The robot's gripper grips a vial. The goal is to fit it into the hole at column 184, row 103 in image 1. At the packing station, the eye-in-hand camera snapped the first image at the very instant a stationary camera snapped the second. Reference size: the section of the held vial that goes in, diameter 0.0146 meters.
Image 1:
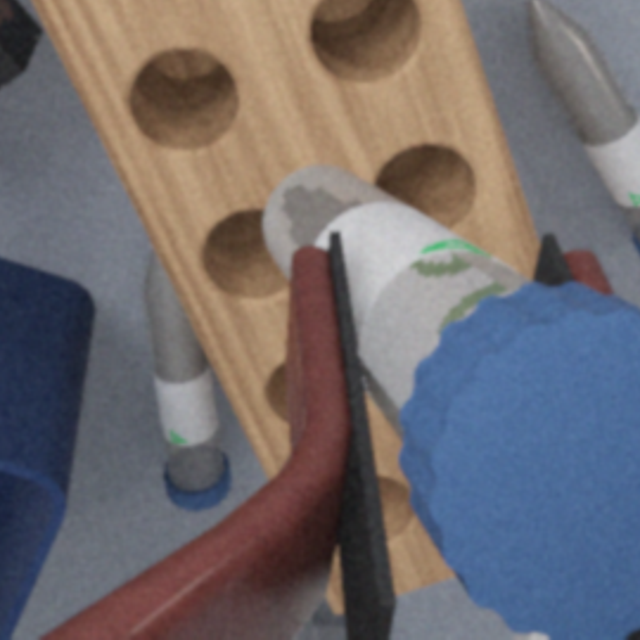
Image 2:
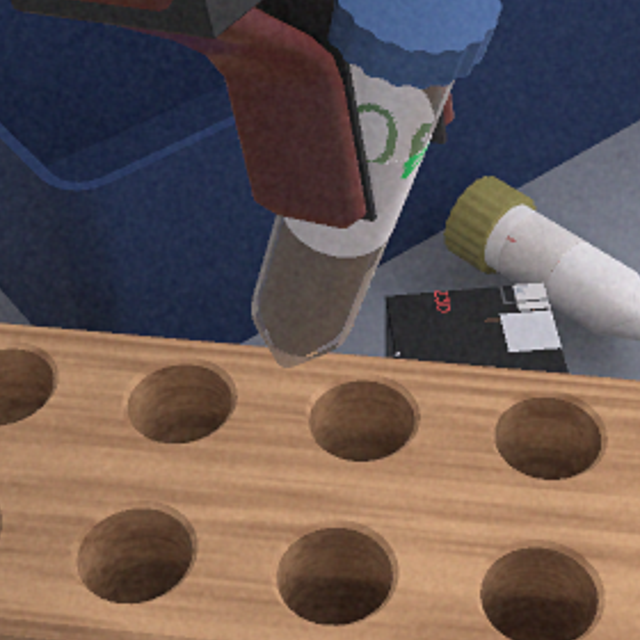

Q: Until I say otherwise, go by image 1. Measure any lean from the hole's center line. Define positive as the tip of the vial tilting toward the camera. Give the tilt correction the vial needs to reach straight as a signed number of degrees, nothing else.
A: 17
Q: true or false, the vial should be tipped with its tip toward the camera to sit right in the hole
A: true
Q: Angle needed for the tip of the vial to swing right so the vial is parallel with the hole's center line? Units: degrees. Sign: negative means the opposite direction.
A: +7
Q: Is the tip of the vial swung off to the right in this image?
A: No.
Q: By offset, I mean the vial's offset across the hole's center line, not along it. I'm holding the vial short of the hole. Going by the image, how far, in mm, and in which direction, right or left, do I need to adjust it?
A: 15.2 mm, left
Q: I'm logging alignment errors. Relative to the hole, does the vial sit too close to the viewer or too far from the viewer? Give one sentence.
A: It sits too far from the viewer.
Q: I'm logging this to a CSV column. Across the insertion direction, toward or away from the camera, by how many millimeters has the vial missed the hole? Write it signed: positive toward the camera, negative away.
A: -5.5
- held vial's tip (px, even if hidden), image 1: (300, 203)
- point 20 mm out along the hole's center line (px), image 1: (184, 156)
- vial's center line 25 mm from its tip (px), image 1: (345, 245)
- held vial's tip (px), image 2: (286, 357)
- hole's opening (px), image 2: (361, 416)
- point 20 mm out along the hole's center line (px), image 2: (360, 335)
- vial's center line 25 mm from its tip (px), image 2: (318, 267)
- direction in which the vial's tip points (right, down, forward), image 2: [-0.23, 0.49, 0.84]
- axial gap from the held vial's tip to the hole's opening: 28.0 mm
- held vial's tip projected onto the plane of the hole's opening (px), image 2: (295, 473)
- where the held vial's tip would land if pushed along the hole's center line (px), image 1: (280, 121)
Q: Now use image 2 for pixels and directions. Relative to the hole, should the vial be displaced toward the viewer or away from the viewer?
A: Away from the viewer
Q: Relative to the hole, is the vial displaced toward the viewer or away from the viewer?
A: Toward the viewer
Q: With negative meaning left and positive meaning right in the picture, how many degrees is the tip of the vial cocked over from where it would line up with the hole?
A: -12°
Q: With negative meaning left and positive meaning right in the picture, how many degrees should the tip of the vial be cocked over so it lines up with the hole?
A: 12°
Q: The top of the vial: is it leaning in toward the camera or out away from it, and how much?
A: In toward the camera, 14 degrees
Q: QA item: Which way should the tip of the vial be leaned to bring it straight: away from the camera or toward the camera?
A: The tip should be leaned 14° toward the camera.
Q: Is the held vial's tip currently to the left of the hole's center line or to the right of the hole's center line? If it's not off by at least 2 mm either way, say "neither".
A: left
